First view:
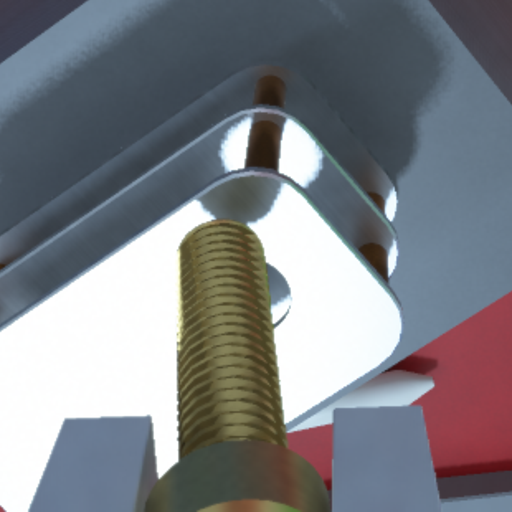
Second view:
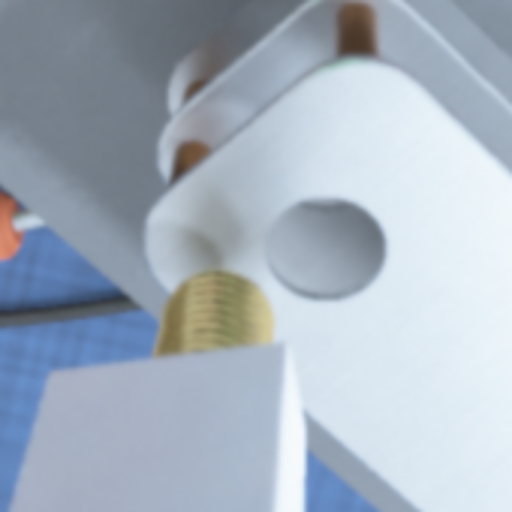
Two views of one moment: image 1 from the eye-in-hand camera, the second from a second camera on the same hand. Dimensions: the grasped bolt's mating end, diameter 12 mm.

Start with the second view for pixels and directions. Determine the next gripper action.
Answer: Tilt the grasped bolt's rear end 7° farther from the camera, pivoting on its tip. Move the grasped bolt 10.9 mm right and 4.2 mm closer to the camera. Then push it straight in.
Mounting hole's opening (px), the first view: x=243, y=297
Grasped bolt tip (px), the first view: x=220, y=255
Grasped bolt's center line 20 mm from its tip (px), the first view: x=226, y=350
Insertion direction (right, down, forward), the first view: [-0.02, -0.34, 0.94]
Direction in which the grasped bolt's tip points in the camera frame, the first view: [-0.14, -0.33, 0.93]
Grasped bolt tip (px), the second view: x=219, y=318
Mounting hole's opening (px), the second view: x=326, y=249
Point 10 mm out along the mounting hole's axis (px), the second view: x=325, y=305
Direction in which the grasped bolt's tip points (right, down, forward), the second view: [0.00, -0.23, 0.97]
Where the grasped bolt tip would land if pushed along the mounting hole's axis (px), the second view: x=223, y=278
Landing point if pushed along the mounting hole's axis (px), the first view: x=224, y=225

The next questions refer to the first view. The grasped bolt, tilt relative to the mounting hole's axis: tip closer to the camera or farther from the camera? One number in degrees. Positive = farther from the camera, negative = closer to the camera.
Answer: 1

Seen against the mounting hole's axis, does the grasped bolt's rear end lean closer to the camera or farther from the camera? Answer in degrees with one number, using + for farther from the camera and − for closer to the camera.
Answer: -1
